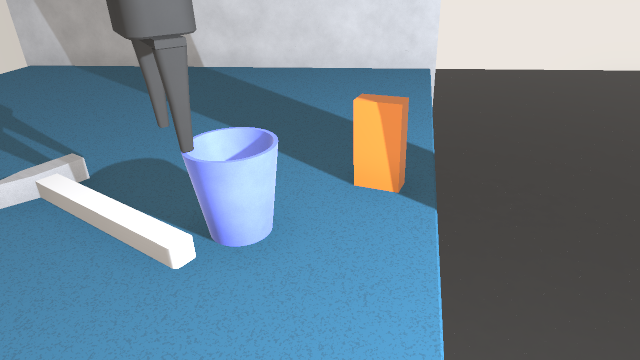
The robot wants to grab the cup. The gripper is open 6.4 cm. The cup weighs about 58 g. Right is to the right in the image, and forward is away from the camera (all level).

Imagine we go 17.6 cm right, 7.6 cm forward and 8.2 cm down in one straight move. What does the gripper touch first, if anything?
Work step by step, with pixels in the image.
Path of the gripper's tip: (174, 137) to (377, 179)
Height above the table: 8.3 cm to 0.1 cm
After 6.6 cm, a finger hits the cup at (272, 164).
Answer: The cup
